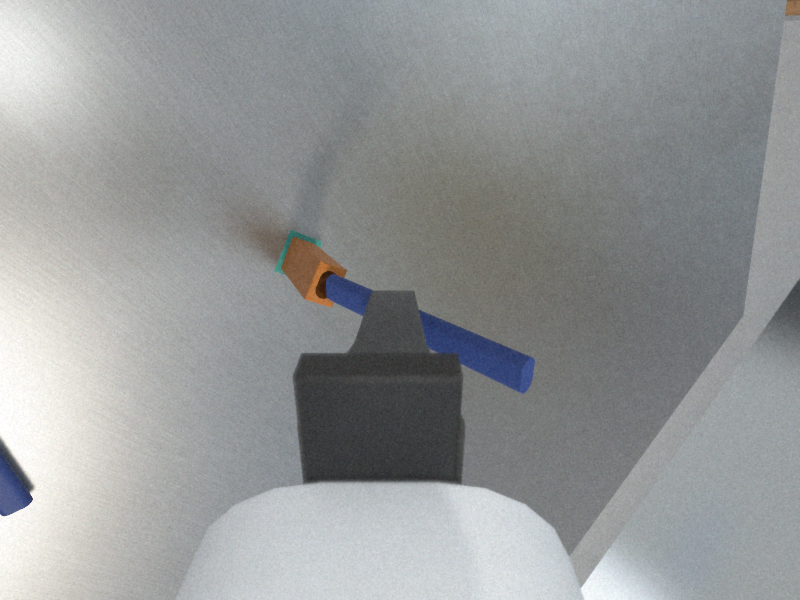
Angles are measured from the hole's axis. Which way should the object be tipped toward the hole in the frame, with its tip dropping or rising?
dropping
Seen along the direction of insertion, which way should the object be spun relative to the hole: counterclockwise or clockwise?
It should be spun clockwise.
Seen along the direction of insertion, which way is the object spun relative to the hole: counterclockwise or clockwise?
It's spun counterclockwise.
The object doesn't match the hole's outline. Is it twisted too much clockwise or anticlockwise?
anticlockwise
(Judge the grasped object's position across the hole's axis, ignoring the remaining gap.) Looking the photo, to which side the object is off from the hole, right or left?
Right
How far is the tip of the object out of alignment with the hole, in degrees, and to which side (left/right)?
20.5 degrees, left
